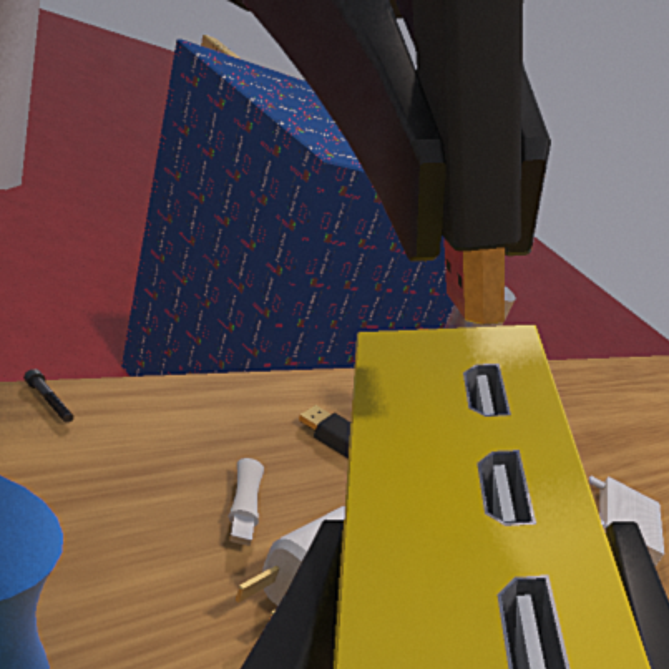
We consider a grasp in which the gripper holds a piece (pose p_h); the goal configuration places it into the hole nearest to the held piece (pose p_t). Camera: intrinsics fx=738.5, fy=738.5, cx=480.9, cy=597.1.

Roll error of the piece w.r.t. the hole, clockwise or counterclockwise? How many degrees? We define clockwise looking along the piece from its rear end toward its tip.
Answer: 10° counterclockwise

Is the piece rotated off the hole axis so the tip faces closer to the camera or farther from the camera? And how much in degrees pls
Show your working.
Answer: If it were straight, the piece would be seen about 68° from end-on
It's seen about 70° from end-on
Its rear end leans 70 - 68 = 2° farther from the camera, so its tip points closer to the camera
Final answer: 2° closer

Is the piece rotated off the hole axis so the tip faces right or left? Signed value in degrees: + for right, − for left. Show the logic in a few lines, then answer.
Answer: Tip at [472, 305]
30 mm back along its center line: [464, 10]
If it were straight, that would be at [469, 11]
The difference has a component of 4.6 px left
At about 9.8 px/mm, that's 4.6 / 9.8 = 0.5 mm
Its rear end leans asin(0.5 / 30) = 1° that way, so its tip points right
Final answer: 1
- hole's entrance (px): [485, 389]
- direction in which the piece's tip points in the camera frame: [0.02, 0.75, 0.66]
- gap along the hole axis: 11.9 mm
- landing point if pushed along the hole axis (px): [473, 389]
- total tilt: 3°
